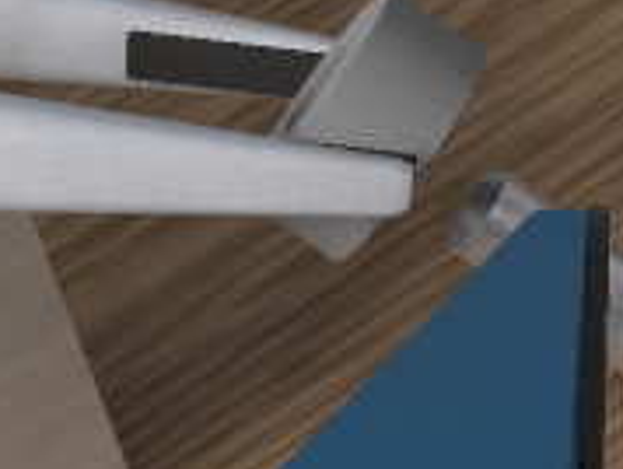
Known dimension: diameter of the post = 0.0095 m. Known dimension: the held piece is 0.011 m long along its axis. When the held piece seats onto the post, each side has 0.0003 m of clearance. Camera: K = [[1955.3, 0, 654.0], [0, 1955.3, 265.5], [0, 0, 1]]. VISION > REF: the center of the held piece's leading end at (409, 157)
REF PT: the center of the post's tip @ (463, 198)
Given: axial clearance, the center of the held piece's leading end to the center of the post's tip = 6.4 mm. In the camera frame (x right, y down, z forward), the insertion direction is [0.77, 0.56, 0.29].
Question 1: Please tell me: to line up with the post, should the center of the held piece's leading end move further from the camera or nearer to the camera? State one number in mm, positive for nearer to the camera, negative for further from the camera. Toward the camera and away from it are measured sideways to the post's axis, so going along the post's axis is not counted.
-0.1

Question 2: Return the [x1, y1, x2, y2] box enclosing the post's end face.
[444, 173, 481, 222]

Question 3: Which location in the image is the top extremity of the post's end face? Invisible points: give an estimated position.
(480, 174)

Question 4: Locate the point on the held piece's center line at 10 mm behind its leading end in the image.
(321, 95)

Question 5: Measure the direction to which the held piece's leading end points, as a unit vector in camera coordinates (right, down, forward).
[0.78, 0.56, 0.29]

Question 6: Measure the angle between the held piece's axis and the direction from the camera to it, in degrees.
81 degrees

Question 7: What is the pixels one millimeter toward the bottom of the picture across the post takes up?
10.5

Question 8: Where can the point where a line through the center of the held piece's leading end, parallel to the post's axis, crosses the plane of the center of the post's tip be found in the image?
(464, 196)

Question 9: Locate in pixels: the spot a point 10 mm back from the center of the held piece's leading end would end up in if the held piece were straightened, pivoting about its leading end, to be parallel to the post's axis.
(322, 94)

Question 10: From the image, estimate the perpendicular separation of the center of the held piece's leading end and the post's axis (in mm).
0.2 mm
